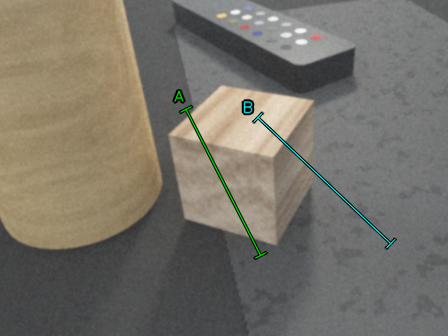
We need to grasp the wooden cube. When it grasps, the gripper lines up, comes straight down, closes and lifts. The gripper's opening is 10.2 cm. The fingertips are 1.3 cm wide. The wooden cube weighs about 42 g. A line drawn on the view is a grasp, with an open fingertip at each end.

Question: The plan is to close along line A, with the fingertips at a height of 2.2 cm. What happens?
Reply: It slips out as the fingers close.
